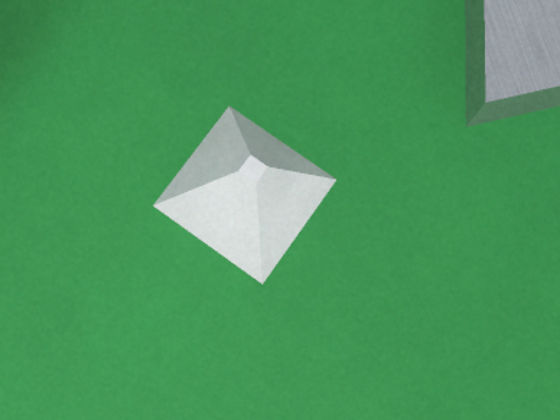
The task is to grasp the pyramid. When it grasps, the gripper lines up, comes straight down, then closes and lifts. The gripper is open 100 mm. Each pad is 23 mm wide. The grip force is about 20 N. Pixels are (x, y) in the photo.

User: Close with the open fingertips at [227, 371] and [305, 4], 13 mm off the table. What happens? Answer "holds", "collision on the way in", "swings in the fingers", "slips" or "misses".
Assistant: slips
